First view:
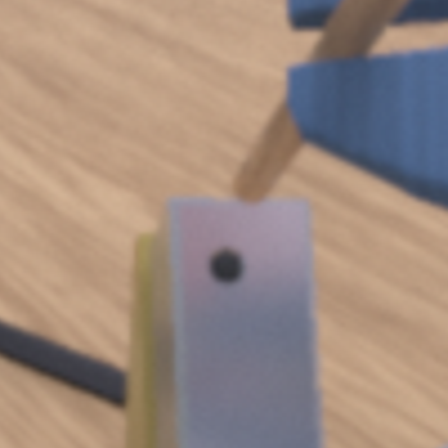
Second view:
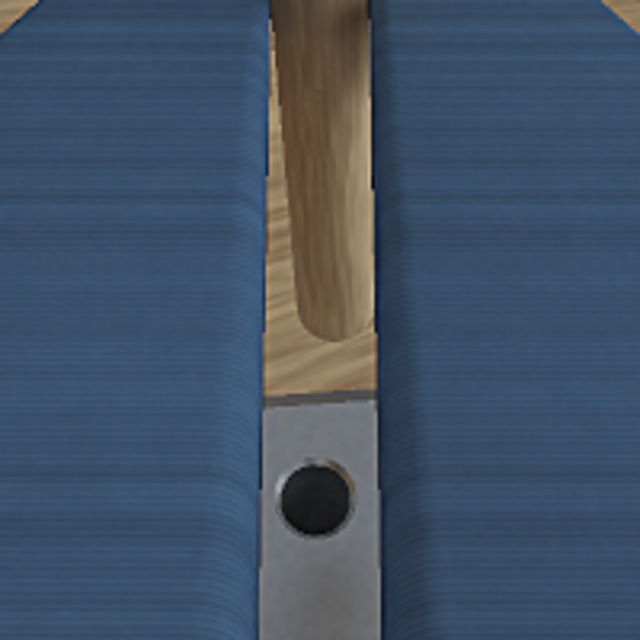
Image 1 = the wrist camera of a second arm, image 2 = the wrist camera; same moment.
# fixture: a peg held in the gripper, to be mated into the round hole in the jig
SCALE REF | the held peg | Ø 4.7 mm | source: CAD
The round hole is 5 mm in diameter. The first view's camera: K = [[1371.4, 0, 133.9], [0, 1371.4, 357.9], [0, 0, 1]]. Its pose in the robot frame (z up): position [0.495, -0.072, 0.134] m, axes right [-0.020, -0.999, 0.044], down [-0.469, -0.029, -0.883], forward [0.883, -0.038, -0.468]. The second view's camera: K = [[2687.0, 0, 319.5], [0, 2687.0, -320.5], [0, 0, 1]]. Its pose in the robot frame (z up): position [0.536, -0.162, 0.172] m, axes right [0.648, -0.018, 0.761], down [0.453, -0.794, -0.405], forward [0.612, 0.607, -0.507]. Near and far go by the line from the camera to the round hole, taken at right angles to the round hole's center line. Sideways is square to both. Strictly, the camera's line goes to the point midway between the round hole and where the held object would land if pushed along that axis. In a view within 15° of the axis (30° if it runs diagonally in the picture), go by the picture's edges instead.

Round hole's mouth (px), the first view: (227, 266)
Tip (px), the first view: (250, 186)
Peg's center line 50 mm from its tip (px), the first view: (368, 9)
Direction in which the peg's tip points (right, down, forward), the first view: [-0.12, 0.19, 0.97]
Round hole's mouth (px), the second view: (315, 497)
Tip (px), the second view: (335, 304)
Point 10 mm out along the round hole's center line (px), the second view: (315, 452)
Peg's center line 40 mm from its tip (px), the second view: (320, 18)
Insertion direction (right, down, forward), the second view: [0.00, 0.56, 0.83]
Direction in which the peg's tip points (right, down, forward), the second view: [0.02, 0.54, 0.84]
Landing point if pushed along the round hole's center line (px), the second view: (333, 463)
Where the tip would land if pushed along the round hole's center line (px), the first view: (211, 257)
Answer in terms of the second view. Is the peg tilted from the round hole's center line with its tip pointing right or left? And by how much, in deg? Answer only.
Right, 1.3°
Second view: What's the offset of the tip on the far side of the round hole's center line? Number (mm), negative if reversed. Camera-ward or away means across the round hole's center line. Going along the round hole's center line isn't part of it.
2.4
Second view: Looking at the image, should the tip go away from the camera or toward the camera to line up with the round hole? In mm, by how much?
Toward, 2.4 mm
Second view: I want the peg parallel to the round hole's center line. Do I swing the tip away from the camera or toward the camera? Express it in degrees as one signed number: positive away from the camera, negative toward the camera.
-1.1
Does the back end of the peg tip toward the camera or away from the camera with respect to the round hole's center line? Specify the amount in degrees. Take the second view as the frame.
Toward, 1.1°
